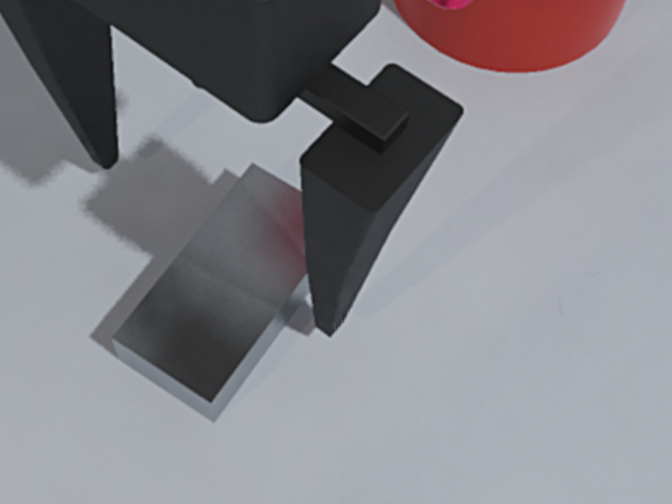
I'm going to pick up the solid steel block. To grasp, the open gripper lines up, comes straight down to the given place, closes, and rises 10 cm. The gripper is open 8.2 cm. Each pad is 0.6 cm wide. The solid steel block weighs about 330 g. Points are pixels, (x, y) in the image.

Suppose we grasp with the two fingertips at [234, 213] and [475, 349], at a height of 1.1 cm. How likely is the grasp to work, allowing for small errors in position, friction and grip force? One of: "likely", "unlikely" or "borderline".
unlikely
